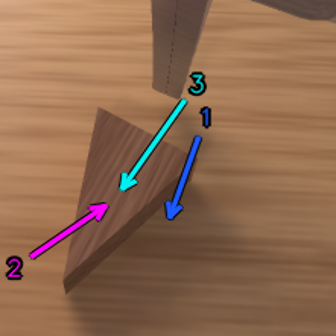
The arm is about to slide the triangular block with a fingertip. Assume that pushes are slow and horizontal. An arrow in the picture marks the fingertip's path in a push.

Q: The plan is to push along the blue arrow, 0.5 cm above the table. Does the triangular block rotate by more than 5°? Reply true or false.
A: true
